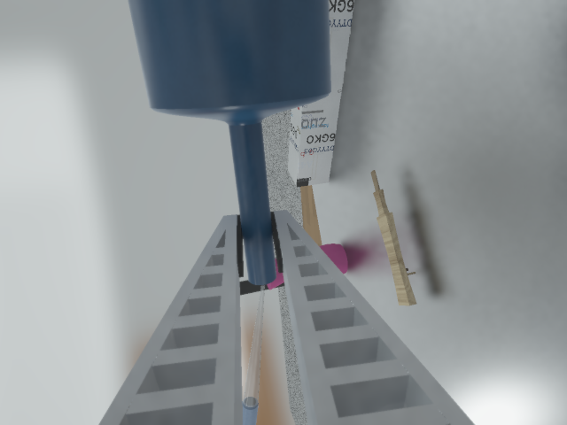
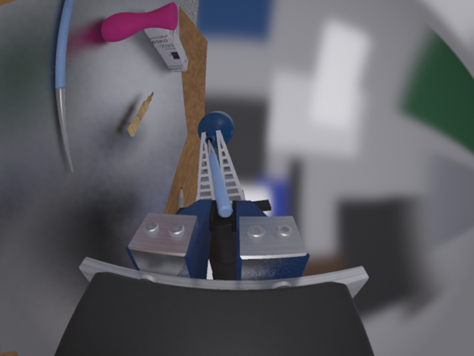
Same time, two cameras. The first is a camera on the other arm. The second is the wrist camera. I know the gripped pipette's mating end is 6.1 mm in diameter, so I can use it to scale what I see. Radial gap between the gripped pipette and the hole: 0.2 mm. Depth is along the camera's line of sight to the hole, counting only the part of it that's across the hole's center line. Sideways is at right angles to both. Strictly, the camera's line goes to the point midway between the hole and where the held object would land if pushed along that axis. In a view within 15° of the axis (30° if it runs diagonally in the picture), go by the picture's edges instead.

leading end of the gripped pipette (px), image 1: [263, 285]
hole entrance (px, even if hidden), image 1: [262, 277]
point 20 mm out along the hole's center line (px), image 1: [267, 324]
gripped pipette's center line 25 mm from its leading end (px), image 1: [256, 344]
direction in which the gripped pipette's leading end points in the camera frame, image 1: [0.12, -0.95, -0.30]
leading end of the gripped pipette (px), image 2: [208, 140]
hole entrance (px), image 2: [209, 140]
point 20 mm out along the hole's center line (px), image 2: [206, 145]
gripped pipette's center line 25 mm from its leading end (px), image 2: [210, 146]
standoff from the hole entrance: 4.1 mm
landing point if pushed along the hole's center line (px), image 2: [209, 139]
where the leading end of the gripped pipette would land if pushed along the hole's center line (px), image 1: [261, 275]
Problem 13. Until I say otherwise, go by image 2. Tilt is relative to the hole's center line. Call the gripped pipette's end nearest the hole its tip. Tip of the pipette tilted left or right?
Left
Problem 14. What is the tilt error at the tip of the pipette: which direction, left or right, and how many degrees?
Left, 10°
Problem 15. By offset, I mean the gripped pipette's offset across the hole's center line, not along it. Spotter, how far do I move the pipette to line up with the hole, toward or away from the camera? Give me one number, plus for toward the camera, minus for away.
-1.2 mm
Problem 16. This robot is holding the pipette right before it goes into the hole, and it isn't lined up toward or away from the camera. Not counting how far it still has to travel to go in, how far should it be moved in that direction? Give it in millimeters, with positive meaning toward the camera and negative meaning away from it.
-1.2 mm
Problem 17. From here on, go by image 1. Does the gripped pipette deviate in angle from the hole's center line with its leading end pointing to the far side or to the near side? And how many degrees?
far side, 2°
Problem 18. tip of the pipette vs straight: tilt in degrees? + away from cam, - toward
+2°
